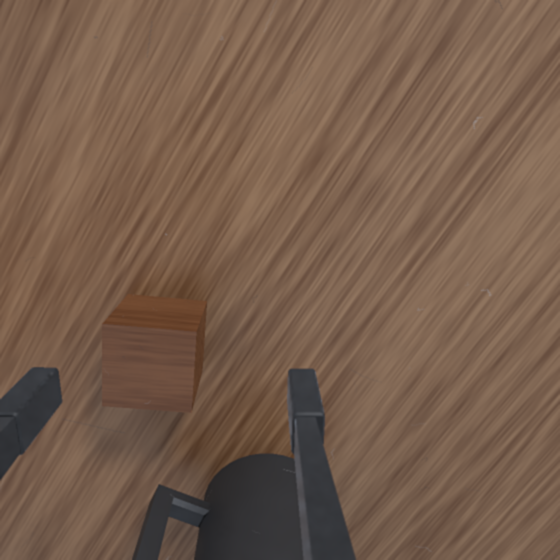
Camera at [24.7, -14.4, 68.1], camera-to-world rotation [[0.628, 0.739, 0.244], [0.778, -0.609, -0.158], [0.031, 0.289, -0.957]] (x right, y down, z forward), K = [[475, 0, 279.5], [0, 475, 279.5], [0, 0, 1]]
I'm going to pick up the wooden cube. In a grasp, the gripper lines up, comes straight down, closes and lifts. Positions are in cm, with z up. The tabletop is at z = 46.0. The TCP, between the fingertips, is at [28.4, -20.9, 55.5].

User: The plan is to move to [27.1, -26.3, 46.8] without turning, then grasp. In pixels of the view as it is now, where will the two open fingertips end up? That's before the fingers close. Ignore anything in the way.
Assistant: [36, 338] and [175, 339]

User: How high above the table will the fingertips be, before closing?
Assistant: 0.8 cm

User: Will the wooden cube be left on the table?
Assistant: Yes.

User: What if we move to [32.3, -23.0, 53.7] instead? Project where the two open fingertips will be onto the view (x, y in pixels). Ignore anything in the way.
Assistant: [122, 466] and [307, 465]

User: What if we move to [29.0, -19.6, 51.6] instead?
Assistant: [142, 321] and [320, 322]
